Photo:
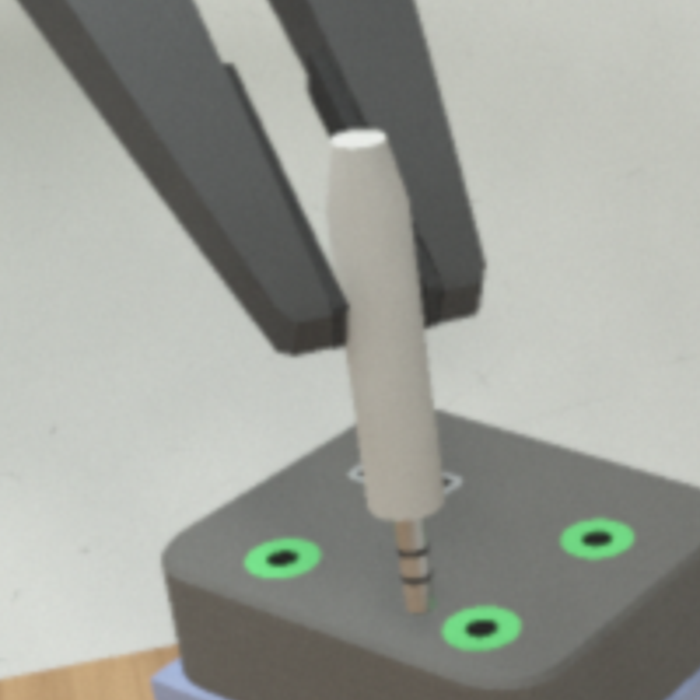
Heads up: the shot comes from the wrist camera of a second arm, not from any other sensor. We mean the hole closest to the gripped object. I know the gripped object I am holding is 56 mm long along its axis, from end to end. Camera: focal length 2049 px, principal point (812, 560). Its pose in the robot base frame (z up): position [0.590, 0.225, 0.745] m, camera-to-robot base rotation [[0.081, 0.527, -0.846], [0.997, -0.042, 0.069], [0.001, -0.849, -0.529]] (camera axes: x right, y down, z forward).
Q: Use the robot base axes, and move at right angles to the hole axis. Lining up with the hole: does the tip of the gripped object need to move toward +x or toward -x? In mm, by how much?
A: -x, 1.2 mm
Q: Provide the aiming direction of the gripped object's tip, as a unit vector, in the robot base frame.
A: [0.04, 0.02, -1.00]
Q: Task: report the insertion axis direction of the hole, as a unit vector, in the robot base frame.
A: [0.00, 0.00, -1.00]
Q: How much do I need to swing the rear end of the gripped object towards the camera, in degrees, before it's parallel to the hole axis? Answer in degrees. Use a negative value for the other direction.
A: +2
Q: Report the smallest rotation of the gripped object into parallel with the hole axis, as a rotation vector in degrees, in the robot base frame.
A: [-1, 2, 0]
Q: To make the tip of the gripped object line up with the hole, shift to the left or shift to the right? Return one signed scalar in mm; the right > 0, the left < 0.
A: +6.7
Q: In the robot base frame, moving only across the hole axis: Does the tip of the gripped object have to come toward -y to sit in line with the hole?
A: No
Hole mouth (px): (481, 628)
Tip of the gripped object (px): (421, 609)
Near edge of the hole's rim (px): (483, 638)
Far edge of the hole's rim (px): (480, 619)
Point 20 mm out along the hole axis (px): (466, 479)
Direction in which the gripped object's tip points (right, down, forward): [0.02, 0.87, 0.50]
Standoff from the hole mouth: 3.8 mm
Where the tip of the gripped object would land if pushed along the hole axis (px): (424, 636)
